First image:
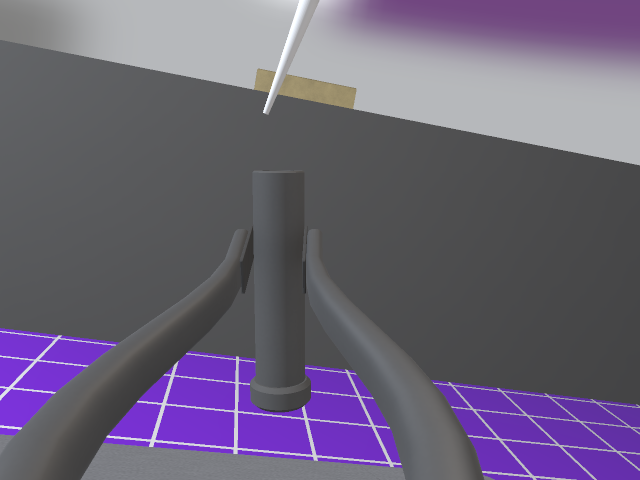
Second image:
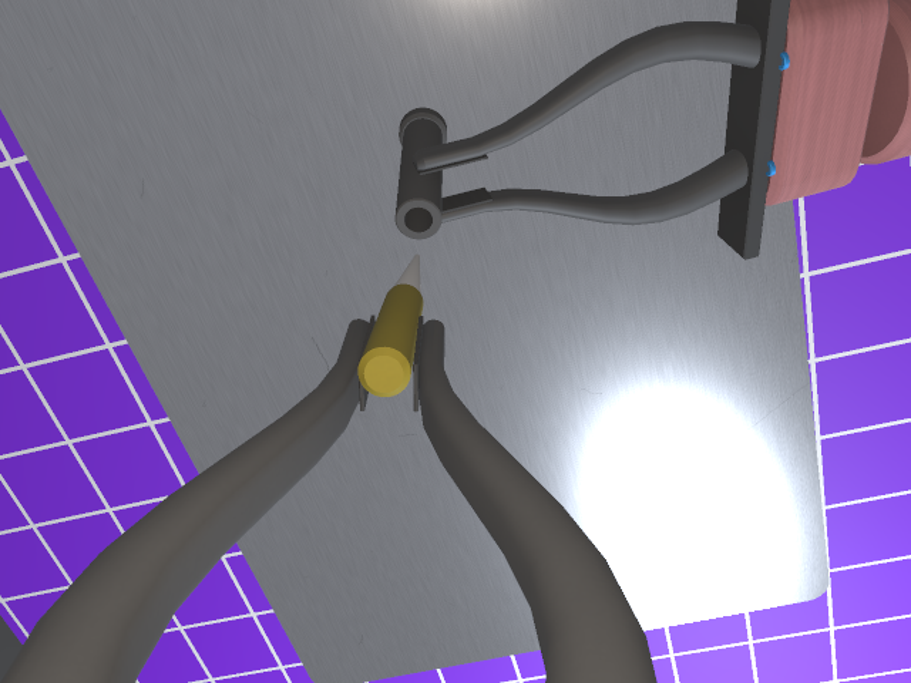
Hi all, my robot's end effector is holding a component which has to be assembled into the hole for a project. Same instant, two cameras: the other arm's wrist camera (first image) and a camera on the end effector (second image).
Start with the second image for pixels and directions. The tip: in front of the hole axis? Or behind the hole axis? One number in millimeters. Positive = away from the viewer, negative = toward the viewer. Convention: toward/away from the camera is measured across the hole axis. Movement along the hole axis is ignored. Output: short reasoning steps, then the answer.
The second image: tip at (417, 256), hole at (418, 220)
The first image: tip at (265, 113), hole at (278, 170)
Let g be the gap along the axis, d the offset away from the second image's camera, and s the offset to the right in the second image
s ≈ 0.2 mm
In the second image it looks 9.6 mm out along the axis: 0.5 g + 0.87 d = 9.6
In the first image it looks 13.9 mm out along the axis: 1.0 g + 0.01 d - 0.02 s = 13.9
Solving: g = 13.9 mm, d = 3.1 mm
=> 3.1

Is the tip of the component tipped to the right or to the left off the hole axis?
Right

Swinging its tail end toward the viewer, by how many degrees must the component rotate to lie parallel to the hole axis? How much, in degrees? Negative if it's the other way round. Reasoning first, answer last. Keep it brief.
If it were straight, the component would be seen about 32° from end-on
It's seen about 10° from end-on
Its tail end leans 32 - 10 = 22° toward the viewer, so its tip points away from the viewer
=> -22
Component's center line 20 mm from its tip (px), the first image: (296, 35)
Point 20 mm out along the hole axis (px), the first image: (277, 88)
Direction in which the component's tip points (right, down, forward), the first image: [-0.38, 0.91, 0.17]
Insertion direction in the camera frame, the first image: [0.00, 0.99, 0.14]
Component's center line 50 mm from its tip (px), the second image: (405, 298)
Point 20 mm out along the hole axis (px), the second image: (416, 259)
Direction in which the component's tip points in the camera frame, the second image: [0.00, -0.27, 0.96]
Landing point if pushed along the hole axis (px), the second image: (418, 229)
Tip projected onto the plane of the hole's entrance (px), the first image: (266, 170)

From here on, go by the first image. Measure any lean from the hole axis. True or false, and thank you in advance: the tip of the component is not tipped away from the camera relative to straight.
False

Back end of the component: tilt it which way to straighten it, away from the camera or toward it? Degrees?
Away from the camera, 4°
